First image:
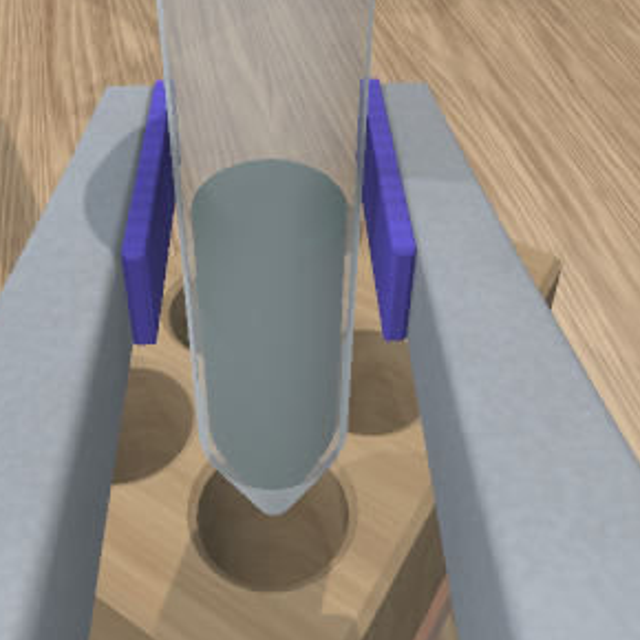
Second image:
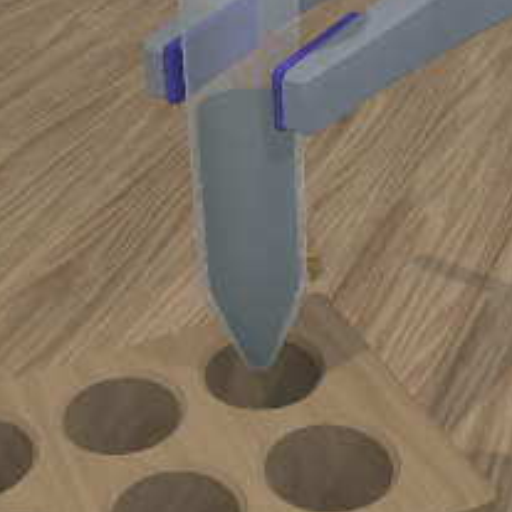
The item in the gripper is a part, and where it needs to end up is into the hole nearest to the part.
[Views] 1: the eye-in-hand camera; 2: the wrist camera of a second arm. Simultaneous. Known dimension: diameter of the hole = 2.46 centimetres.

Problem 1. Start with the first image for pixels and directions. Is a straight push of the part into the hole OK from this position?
Yes. It's lined up and straight, so slide it straight in.
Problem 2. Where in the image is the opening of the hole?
(272, 506)
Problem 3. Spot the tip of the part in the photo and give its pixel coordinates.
(274, 499)
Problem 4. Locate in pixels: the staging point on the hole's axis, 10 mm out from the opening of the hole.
(272, 468)
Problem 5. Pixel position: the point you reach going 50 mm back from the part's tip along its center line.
(270, 271)
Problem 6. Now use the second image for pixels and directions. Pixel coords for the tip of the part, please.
(258, 363)
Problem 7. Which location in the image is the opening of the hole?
(260, 367)
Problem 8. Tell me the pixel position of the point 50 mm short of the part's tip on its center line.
(247, 158)
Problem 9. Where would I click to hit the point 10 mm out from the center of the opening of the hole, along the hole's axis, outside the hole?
(258, 329)
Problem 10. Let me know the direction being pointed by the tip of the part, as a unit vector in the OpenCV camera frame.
[0.09, 0.89, 0.45]
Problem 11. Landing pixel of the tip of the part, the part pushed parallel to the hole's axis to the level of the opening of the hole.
(258, 368)
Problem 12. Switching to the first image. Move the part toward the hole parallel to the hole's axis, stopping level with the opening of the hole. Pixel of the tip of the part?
(274, 504)
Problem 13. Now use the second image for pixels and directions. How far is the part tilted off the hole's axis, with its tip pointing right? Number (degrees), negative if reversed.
0
